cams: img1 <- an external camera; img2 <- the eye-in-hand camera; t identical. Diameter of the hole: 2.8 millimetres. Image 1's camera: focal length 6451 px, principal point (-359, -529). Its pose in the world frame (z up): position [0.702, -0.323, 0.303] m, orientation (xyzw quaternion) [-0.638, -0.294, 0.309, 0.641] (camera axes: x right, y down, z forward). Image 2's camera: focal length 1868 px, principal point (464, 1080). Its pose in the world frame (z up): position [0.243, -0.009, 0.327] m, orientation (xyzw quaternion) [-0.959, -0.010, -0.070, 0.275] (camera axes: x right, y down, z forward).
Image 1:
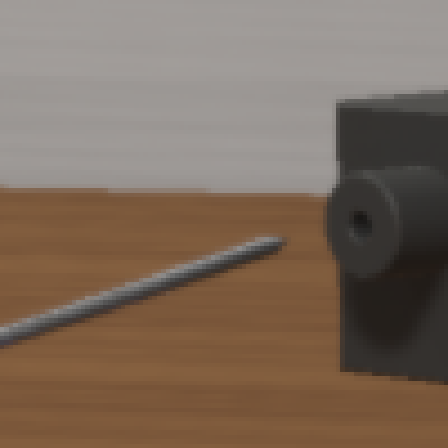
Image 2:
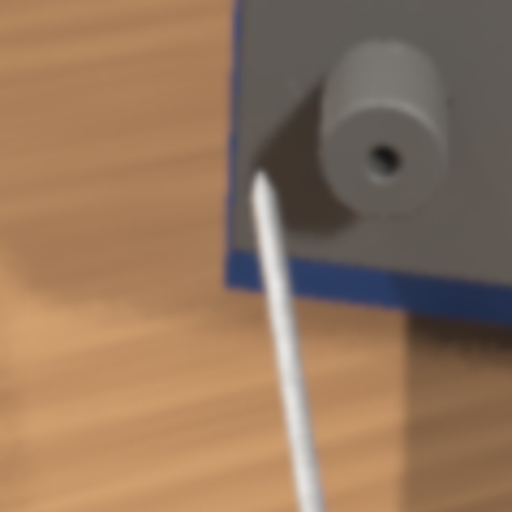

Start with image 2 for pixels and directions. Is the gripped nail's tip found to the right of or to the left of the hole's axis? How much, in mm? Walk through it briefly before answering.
Tip at (260, 173), hole at (383, 163)
Gap along the axis ≈ 0.2 mm
Pushed straight in, it lands at (260, 171)
Its miss has a component of 122.1 px left
Scale that way ≈ 11.98 px/mm
Offset = 122.1 / 11.98 = 10.2 mm
Final answer: left, 10.2 mm
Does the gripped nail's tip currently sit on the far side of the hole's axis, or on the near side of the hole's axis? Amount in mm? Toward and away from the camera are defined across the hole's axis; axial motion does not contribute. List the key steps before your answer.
Image 2: tip at (260, 173), hole at (383, 163)
Image 1: tip at (286, 240), hole at (359, 226)
Let g be the gap along the axis, d the offset away from image 2's camera, and s the offset to the right in image 2
s ≈ -10.2 mm
In image 2 it looks 1.4 mm out along the axis: 0.53 g + 0.85 d + 0.05 s = 1.4
In image 1 it looks 7.4 mm out along the axis: 0.72 g + 0.1 d - 0.69 s = 7.4
Solving: g = 0.2 mm, d = 2.1 mm
Final answer: far side, 2.1 mm
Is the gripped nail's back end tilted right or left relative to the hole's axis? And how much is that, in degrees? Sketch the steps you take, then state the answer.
Tip at (260, 173)
30 mm back along its center line: (301, 444)
If it were straight, that would be at (236, 406)
The difference has a component of 67.7 px right
At about 13.16 px/mm, that's 67.7 / 13.16 = 5.1 mm
Its back end leans asin(5.1 / 30) = 10° that way, so its tip points left
Final answer: right, 10 degrees
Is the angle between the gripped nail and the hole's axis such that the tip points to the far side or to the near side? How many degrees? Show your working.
Tip at (260, 173)
30 mm back along its center line: (301, 444)
If it were straight, that would be at (236, 406)
The difference has a component of 36.1 px to the far side
At about 10.72 px/mm, that's 36.1 / 10.72 = 3.4 mm
Its back end leans asin(3.4 / 30) = 7° that way, so its tip points to the near side
Final answer: near side, 7 degrees
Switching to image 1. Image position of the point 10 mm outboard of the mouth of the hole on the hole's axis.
(286, 234)
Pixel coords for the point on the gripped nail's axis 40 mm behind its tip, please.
(42, 325)
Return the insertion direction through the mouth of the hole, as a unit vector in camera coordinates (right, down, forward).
[0.79, -0.01, 0.62]
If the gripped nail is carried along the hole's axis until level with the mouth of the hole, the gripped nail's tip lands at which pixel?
(288, 240)
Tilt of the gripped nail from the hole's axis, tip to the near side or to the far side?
far side
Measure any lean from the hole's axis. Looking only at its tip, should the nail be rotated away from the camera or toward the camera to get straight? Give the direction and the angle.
Toward the camera, 9°
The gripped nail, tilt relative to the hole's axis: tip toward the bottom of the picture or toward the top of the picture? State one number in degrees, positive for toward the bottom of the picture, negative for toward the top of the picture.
-8
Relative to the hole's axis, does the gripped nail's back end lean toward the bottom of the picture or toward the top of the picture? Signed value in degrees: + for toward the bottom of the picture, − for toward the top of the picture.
8
